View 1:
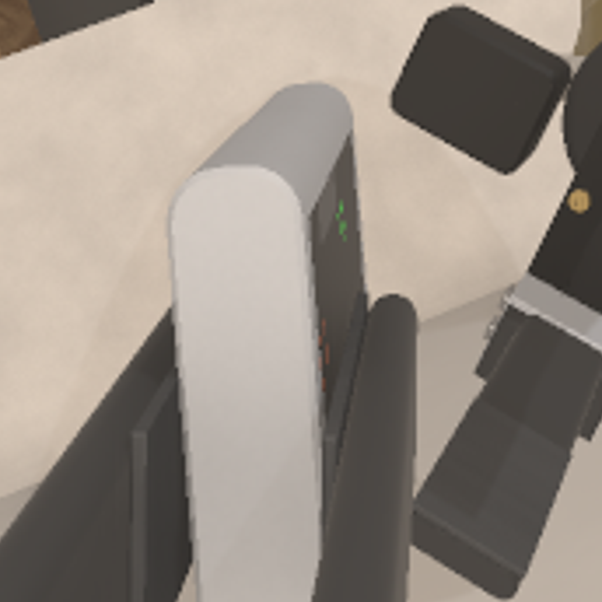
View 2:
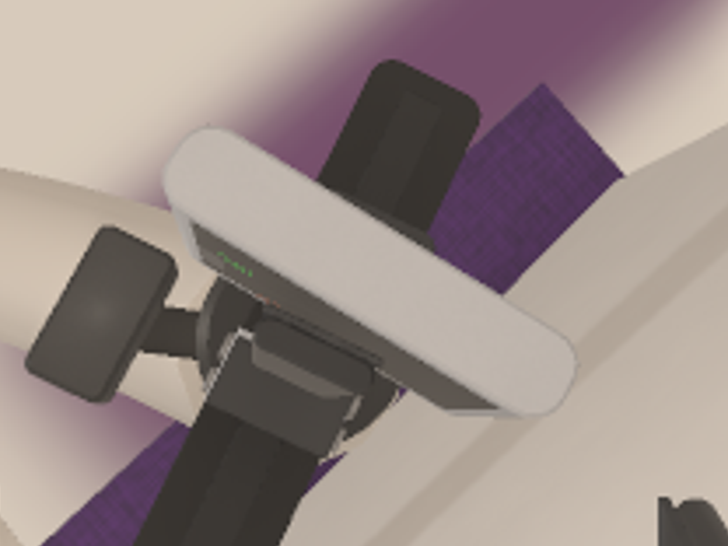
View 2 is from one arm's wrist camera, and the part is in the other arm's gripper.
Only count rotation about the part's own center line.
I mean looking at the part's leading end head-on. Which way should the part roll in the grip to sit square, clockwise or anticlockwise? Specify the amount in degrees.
anticlockwise, 5°
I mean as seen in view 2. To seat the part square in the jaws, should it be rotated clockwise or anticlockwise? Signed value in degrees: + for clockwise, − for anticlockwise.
-5
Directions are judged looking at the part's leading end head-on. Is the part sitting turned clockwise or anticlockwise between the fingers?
clockwise
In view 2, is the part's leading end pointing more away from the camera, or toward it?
toward
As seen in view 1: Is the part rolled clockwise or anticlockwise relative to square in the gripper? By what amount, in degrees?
anticlockwise, 5°
